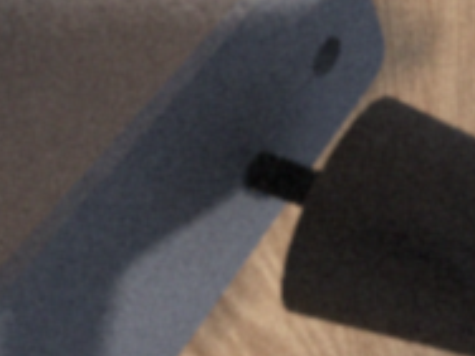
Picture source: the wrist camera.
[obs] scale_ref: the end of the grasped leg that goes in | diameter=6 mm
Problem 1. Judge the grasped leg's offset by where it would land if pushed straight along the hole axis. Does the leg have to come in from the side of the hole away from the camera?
No

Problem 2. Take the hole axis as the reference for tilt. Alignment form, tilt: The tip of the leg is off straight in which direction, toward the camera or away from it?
The tip is off straight by 4.4° toward the camera.

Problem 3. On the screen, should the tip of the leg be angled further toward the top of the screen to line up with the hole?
Yes

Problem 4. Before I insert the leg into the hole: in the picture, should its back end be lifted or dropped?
Dropped

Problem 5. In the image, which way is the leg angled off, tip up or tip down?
Tip down

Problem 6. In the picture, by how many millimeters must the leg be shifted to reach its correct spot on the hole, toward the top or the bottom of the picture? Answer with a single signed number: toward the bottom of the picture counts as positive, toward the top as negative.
-19 mm

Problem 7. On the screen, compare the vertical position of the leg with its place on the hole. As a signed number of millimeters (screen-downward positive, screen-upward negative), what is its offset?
+19 mm
